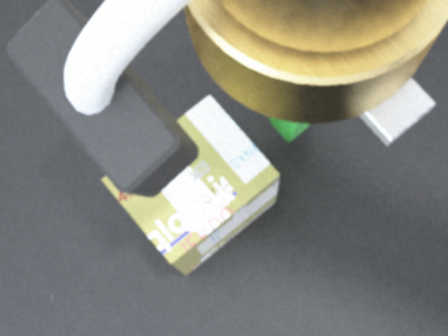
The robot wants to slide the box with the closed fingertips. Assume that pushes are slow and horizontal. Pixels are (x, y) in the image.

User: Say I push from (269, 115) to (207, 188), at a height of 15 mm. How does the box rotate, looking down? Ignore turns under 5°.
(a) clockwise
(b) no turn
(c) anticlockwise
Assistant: b
